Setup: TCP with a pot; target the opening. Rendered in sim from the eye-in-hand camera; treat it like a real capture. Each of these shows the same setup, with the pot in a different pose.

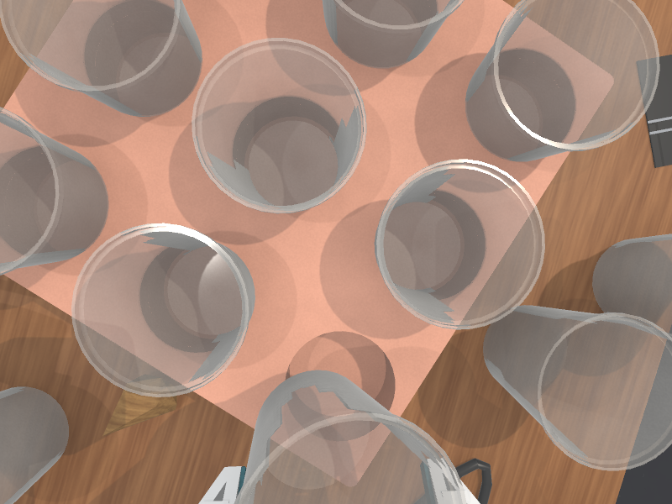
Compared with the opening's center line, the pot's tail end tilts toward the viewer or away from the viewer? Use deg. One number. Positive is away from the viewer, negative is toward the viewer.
-3
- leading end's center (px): (315, 429)

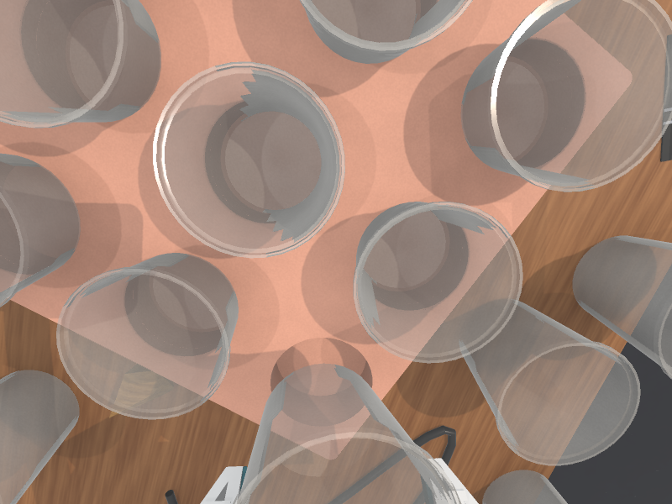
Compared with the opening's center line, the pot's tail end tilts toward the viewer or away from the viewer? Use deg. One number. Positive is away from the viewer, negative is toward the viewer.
-11
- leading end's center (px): (321, 420)

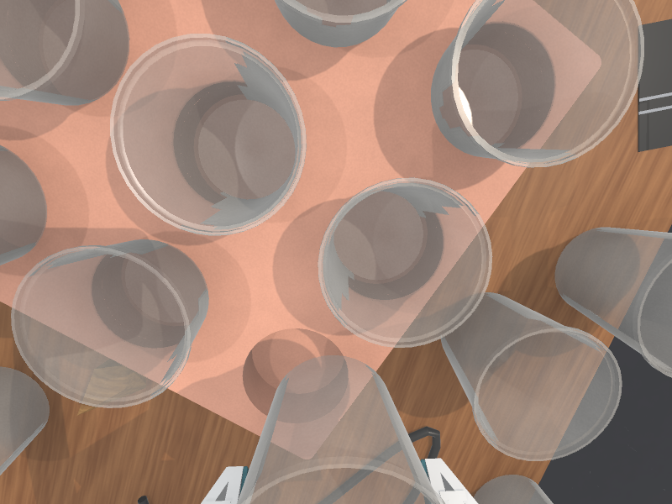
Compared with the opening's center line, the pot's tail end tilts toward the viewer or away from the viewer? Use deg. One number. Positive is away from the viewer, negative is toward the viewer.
0
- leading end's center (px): (331, 408)

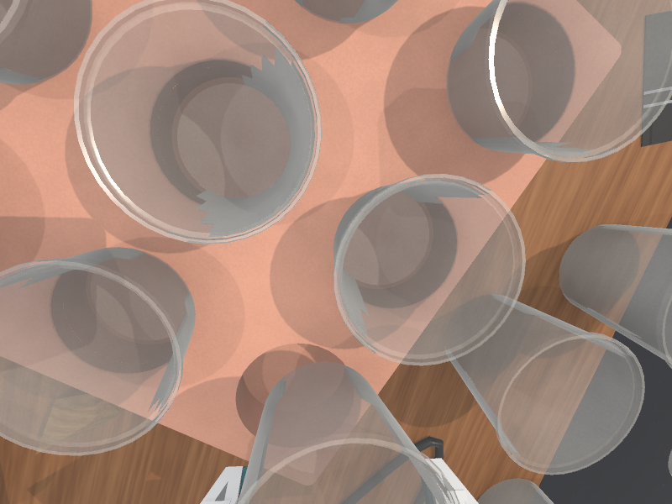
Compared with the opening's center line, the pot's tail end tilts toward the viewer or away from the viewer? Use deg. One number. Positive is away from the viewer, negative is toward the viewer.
-8
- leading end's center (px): (321, 418)

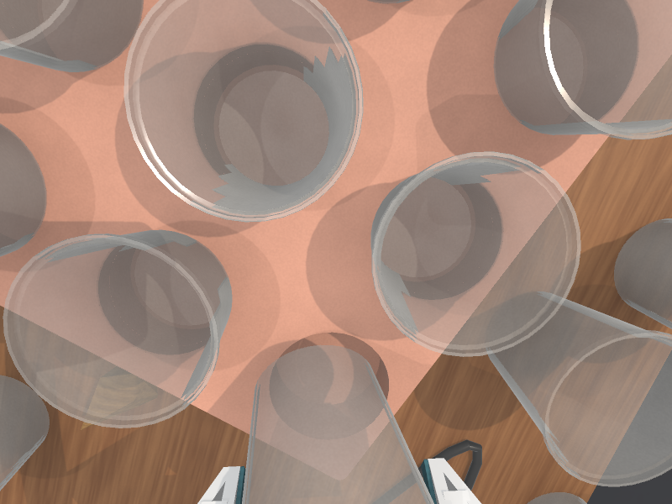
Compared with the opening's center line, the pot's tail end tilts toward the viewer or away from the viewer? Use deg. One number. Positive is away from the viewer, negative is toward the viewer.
+17
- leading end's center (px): (315, 390)

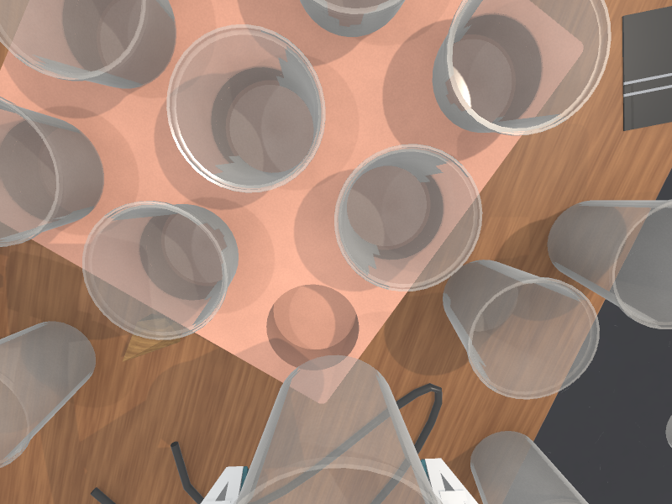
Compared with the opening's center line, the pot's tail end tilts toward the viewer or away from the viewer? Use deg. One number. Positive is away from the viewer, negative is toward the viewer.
0
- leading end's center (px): (335, 408)

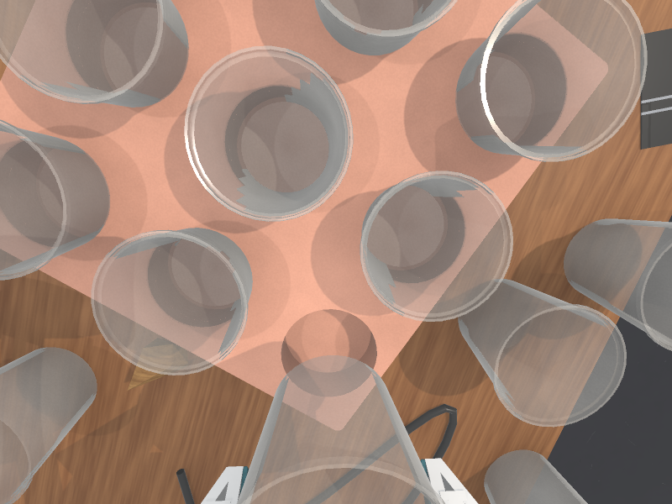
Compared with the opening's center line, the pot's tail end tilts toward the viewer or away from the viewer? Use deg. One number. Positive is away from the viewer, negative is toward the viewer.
0
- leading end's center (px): (331, 408)

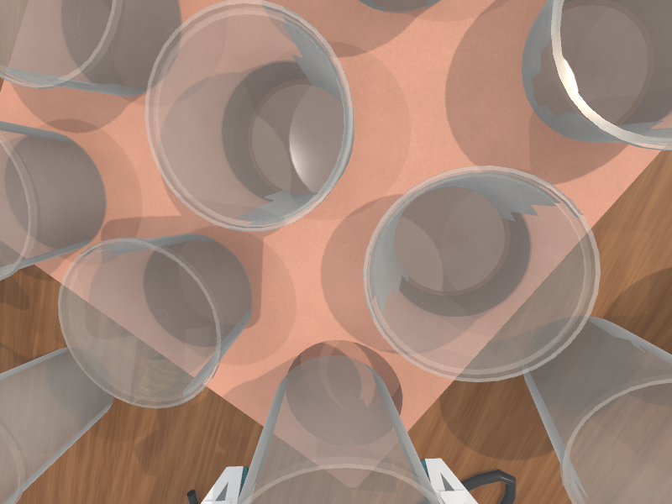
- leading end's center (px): (331, 408)
